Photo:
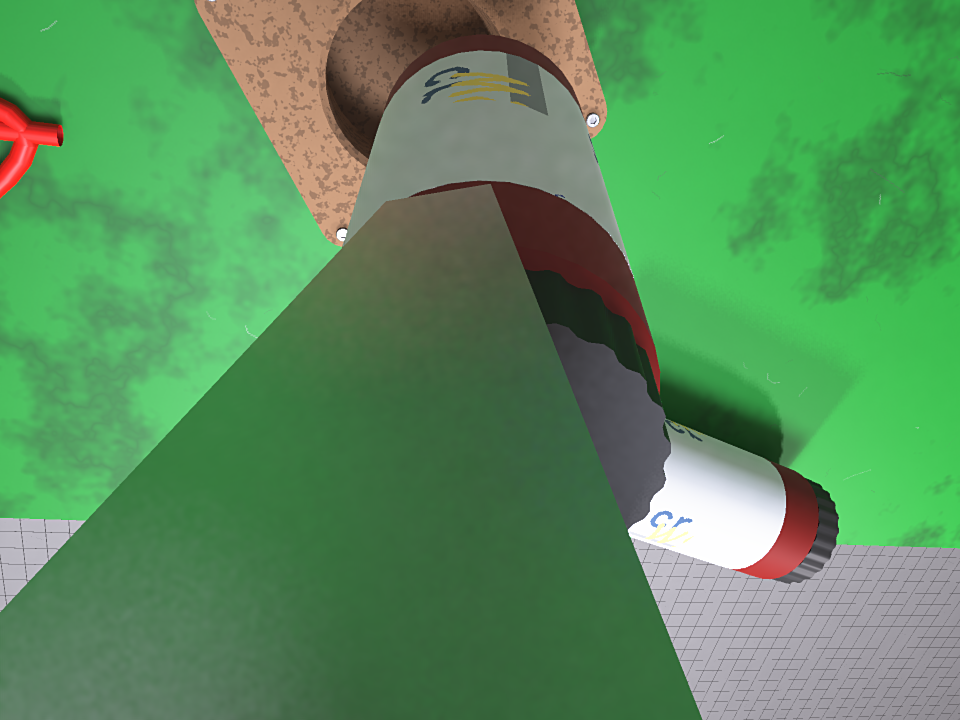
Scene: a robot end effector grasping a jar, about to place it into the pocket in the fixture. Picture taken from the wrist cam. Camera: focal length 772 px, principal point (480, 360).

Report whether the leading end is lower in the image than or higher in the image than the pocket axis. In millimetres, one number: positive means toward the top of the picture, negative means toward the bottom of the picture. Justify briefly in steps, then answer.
Leading end at (482, 138), pocket at (420, 84)
Gap along the axis ≈ 35.7 mm
Pushed straight in, it lands at (461, 107)
Its miss has a component of 23.7 px toward the bottom of the picture
Scale that way ≈ 3.59 px/mm
Offset = 23.7 / 3.59 = 6.6 mm
Answer: -6.6

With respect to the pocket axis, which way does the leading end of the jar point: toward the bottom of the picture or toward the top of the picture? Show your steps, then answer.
Leading end at (482, 138)
20 mm back along its center line: (482, 169)
If it were straight, that would be at (497, 160)
The difference has a component of 9.3 px toward the bottom of the picture
At about 4.29 px/mm, that's 9.3 / 4.29 = 2.2 mm
Its rear end leans asin(2.2 / 20) = 6° that way, so its leading end points toward the top of the picture
Answer: up

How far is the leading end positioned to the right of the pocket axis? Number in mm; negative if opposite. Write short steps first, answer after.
Leading end at (482, 138), pocket at (420, 84)
Gap along the axis ≈ 35.7 mm
Pushed straight in, it lands at (461, 107)
Its miss has a component of 41.0 px to the right
Scale that way ≈ 3.45 px/mm
Offset = 41.0 / 3.45 = 11.9 mm
Answer: 11.9

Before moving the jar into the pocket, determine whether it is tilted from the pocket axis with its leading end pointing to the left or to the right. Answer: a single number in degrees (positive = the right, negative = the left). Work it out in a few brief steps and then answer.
Leading end at (482, 138)
20 mm back along its center line: (482, 169)
If it were straight, that would be at (497, 160)
The difference has a component of 14.3 px to the left
At about 4.27 px/mm, that's 14.3 / 4.27 = 3.3 mm
Its rear end leans asin(3.3 / 20) = 9° that way, so its leading end points to the right
Answer: 9
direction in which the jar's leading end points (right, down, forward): [0.00, -0.60, 0.80]
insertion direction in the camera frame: [-0.17, -0.50, 0.85]
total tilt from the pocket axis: 11°
